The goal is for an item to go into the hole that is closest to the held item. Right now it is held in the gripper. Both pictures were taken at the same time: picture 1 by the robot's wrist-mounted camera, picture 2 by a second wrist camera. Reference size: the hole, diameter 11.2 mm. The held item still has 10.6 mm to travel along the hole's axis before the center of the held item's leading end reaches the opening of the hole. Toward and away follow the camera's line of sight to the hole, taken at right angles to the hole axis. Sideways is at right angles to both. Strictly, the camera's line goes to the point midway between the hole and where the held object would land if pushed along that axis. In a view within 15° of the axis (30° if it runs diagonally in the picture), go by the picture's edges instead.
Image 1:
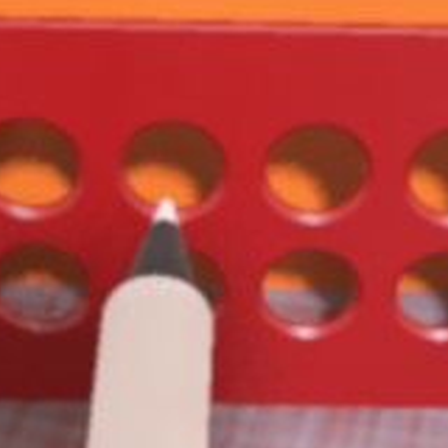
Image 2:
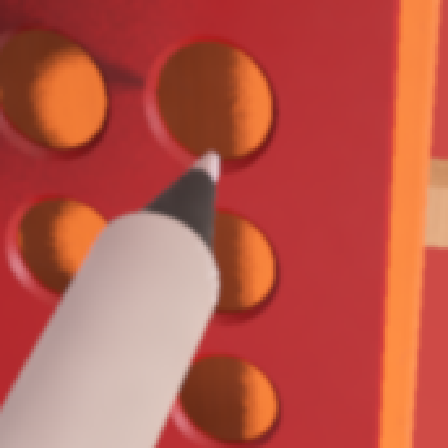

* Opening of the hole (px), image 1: [172, 171]
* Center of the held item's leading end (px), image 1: [166, 204]
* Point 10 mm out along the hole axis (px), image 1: [168, 221]
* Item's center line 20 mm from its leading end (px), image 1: [158, 316]
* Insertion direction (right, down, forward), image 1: [0.02, -0.71, 0.70]
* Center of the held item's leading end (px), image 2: [211, 158]
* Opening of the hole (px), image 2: [210, 107]
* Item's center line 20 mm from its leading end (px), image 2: [156, 271]
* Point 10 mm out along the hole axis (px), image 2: [186, 155]
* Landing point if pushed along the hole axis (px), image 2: [236, 107]
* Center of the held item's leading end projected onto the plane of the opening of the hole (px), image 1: [171, 151]
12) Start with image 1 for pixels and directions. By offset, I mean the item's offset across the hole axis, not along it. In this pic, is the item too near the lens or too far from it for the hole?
Too near
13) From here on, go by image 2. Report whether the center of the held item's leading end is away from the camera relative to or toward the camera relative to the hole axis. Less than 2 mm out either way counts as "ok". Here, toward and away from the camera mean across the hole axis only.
ok
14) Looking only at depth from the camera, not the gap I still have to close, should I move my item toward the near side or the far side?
Toward the far side.
